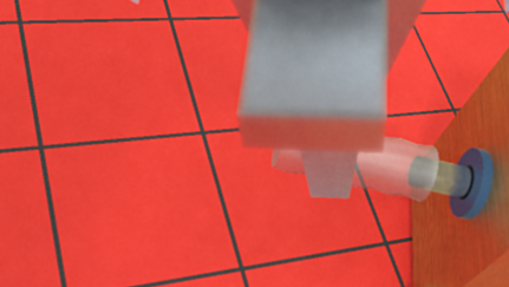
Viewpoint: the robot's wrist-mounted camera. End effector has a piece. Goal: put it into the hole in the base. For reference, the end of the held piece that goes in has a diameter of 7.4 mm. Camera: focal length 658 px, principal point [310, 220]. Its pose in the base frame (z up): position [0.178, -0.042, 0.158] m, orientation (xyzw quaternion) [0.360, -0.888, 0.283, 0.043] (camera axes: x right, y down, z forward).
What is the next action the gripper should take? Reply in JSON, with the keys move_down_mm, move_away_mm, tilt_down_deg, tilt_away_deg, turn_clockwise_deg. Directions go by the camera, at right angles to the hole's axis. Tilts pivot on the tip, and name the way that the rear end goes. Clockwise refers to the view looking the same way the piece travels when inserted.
{"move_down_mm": 0.0, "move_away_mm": 0.0, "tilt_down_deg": 0, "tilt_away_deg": 0, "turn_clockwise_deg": 0}
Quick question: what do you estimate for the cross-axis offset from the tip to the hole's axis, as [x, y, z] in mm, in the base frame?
[0.0, 0.0, 0.0]
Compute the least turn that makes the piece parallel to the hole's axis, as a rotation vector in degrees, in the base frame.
[0, 0, 0]
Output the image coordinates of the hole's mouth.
[465, 182]
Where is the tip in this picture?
[463, 182]
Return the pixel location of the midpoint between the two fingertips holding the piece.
[332, 159]
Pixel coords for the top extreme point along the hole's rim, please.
[469, 165]
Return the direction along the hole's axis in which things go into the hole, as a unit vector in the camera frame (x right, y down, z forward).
[0.96, 0.19, 0.21]
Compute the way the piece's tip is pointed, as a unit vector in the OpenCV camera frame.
[0.96, 0.19, 0.21]
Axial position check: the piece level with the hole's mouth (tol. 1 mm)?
yes
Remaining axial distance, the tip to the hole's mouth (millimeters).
0.4 mm
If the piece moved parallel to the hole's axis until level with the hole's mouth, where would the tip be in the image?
[465, 182]
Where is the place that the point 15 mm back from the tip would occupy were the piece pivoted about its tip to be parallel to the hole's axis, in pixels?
[405, 169]
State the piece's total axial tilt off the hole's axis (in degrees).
0
